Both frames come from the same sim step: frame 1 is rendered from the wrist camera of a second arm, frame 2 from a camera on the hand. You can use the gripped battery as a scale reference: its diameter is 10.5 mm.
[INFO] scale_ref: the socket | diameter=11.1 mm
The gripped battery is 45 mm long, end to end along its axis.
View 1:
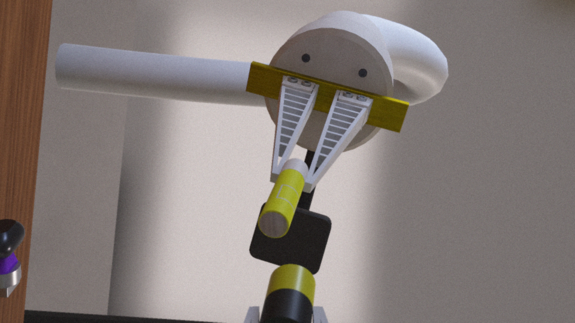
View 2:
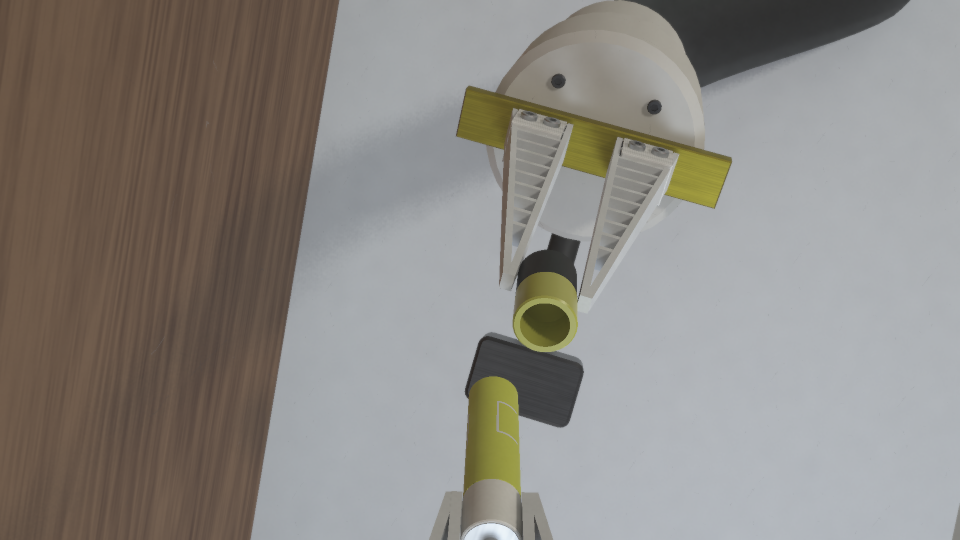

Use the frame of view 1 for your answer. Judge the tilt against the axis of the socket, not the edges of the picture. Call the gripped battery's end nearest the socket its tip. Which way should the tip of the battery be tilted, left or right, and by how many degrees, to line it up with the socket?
Right, 4 degrees
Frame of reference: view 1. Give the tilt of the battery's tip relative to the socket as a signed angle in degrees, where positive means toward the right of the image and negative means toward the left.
-4°
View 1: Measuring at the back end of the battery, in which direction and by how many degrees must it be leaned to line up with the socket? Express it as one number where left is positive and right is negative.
+4°
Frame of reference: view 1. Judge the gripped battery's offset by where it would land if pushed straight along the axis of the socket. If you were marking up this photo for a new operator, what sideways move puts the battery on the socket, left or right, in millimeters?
Right, 10.0 mm
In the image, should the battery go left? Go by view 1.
No
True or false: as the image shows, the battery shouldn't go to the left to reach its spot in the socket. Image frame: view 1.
True
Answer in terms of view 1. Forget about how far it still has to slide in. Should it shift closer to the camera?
No
